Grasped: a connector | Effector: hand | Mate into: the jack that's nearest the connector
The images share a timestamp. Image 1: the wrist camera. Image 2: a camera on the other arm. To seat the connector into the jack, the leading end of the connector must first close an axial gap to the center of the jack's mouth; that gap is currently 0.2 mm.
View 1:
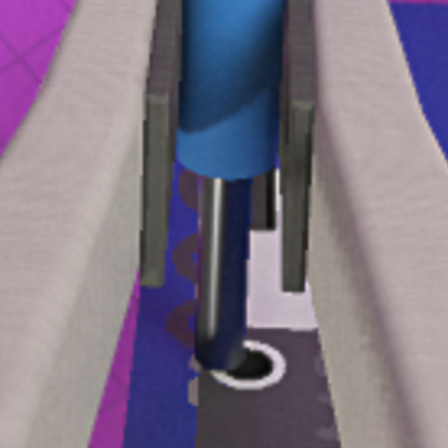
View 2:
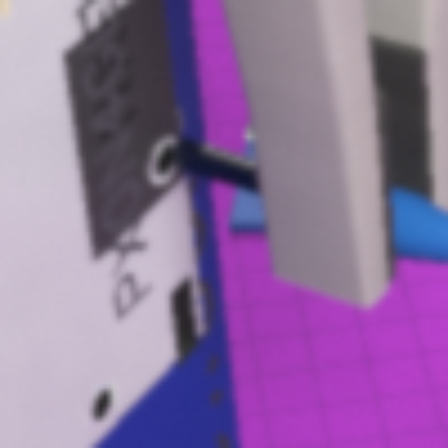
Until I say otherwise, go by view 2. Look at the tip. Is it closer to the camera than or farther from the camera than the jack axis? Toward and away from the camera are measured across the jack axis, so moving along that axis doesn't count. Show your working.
View 2: tip at [175, 151], jack at [164, 160]
View 1: tip at [219, 362], jack at [246, 364]
Let g be the gap along the axis, d the offset away from view 2's camera, and s the offset downward in view 2
s ≈ -1.5 mm
In view 2 it looks 0.9 mm out along the axis: 0.86 g + 0.51 d = 0.9
In view 1 it looks -2.2 mm across the axis (right is positive): -0.75 d + 0.66 s = -2.2
Solving: g = 0.1 mm, d = 1.6 mm
=> farther

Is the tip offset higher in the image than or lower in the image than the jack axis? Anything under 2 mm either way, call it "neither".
neither
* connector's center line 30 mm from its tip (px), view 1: [233, 6]
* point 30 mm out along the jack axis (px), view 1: [262, 9]
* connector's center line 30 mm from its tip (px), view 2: [385, 219]
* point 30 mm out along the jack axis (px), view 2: [374, 229]
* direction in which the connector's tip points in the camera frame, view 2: [-0.84, -0.22, 0.50]
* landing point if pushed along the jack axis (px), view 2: [174, 151]
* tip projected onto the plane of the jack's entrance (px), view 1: [219, 363]
